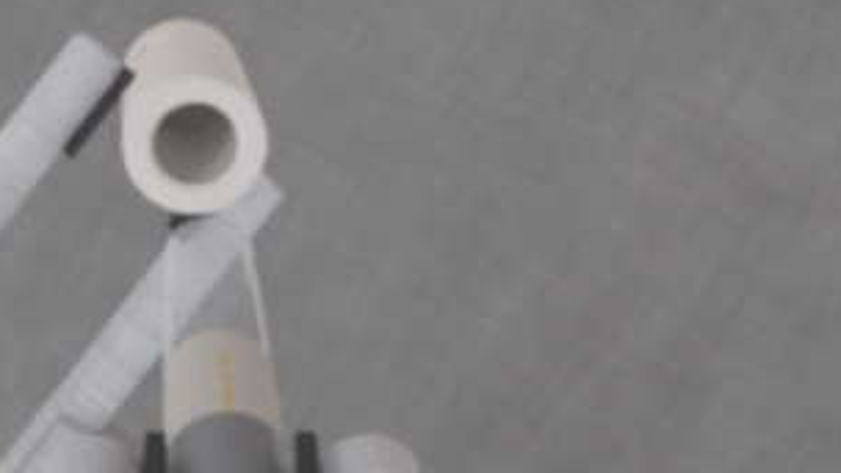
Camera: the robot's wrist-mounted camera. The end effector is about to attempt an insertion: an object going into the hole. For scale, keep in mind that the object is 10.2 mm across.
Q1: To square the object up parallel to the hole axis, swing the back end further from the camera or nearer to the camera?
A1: nearer
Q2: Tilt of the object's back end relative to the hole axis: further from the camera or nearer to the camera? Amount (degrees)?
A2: further, 2°
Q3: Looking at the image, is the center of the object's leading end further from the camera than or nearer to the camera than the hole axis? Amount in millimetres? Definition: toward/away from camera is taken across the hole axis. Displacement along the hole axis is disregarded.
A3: further, 5 mm
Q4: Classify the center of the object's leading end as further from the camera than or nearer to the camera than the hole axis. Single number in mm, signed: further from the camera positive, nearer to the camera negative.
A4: 5
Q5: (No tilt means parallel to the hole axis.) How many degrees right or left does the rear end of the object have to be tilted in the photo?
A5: 2° right.
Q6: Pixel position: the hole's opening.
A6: [195, 145]
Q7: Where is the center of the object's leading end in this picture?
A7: [209, 254]
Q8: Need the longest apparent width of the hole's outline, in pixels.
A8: 87 px
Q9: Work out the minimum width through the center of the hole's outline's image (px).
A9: 83 px
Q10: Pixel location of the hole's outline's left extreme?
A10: [152, 154]
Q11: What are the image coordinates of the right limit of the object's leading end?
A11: [248, 247]
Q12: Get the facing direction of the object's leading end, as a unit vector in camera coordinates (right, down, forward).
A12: [-0.07, -0.35, 0.93]
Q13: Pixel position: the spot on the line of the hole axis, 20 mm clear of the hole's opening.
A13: [205, 191]
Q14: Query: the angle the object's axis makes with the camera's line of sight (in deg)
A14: 23°
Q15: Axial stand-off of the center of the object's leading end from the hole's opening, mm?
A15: 27 mm
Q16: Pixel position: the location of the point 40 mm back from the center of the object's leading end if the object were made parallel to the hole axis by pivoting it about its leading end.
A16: [239, 416]
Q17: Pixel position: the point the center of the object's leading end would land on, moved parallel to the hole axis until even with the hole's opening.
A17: [195, 185]
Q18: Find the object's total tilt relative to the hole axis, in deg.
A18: 3°
